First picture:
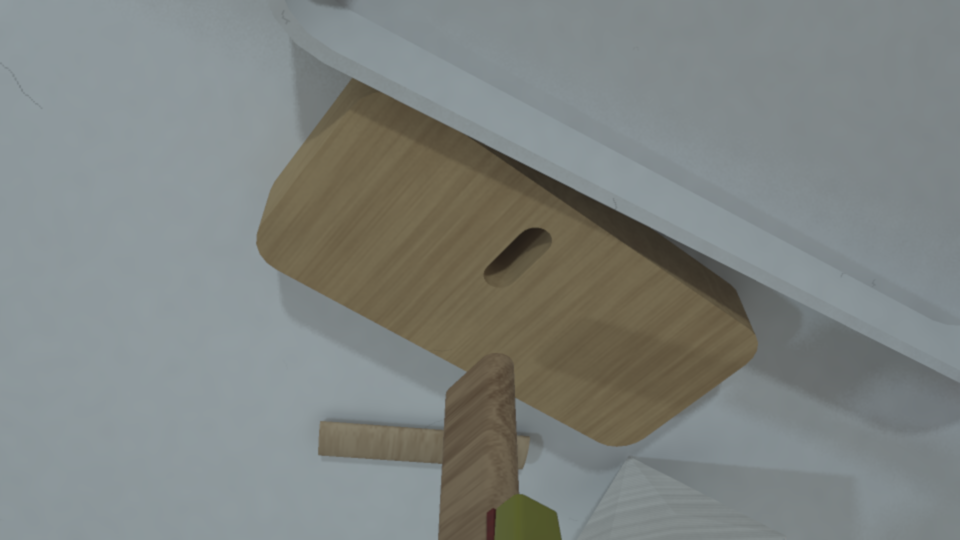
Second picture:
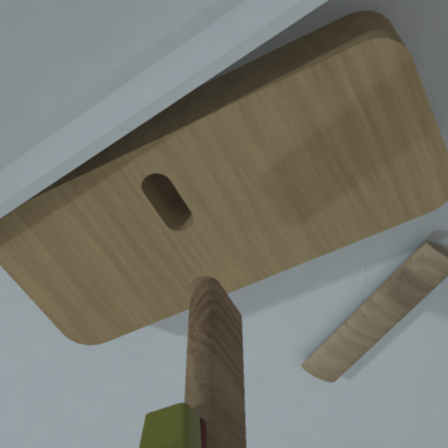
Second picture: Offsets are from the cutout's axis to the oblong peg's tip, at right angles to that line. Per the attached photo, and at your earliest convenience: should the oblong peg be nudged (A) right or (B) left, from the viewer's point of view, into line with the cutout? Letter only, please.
B
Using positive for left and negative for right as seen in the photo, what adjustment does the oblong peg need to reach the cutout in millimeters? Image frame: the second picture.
+9.6 mm
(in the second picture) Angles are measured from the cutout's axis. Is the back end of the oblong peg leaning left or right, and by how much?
Left, 2.5°
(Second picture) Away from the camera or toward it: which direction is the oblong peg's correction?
Toward the camera.
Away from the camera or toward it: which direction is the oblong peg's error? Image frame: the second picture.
Away from the camera.
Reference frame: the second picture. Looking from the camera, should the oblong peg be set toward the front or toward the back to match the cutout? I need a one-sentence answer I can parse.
It should be set toward the front.
